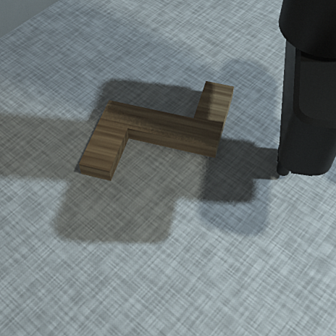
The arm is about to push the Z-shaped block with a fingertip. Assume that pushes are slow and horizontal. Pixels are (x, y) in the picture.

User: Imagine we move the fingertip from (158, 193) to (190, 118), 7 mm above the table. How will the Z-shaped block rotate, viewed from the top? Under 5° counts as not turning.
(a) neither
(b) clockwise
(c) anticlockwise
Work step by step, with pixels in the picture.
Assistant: In the picture, it goes mostly up.
The center of mass is at (160, 128).
The push's line passes right of the center of mass.
Pushing up, right of the center of mass, turns it counterclockwise.
Answer: c
